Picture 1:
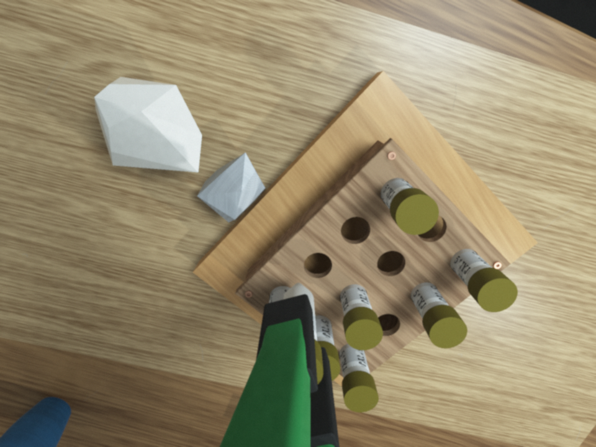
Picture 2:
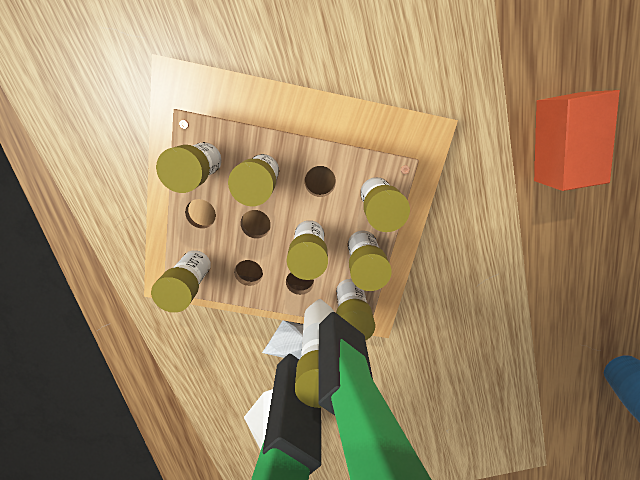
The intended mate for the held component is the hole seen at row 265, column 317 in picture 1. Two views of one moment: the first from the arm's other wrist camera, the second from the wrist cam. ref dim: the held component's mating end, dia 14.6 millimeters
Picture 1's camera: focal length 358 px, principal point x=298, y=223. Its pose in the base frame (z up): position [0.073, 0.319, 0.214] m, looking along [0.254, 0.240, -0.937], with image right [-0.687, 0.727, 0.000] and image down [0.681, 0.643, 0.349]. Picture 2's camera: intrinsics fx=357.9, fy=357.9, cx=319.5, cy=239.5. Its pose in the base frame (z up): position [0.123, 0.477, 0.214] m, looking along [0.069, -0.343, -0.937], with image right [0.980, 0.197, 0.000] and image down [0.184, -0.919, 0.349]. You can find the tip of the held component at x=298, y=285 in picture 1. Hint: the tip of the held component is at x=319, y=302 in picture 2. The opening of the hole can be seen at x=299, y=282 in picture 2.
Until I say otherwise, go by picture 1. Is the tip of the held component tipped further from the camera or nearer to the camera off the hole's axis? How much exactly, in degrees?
0 deg
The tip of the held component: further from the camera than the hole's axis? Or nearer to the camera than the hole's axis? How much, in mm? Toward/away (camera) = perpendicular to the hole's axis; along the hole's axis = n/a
5.3 mm further
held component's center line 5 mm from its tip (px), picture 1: x=298, y=291
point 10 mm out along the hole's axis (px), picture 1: x=319, y=274
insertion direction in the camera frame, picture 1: [0.00, -0.35, 0.94]
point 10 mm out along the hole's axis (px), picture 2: x=298, y=291
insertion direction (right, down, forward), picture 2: [0.00, -0.35, 0.94]
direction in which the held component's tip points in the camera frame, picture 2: [0.00, -0.35, 0.94]
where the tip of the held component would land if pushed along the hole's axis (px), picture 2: x=319, y=291
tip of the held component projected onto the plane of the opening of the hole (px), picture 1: x=298, y=275
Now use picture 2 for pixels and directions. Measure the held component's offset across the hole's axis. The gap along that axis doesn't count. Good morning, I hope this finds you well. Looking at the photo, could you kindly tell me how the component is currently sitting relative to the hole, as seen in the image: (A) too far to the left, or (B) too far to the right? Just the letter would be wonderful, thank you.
B
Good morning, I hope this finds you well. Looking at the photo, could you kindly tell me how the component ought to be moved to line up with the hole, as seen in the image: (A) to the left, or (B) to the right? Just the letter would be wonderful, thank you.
A
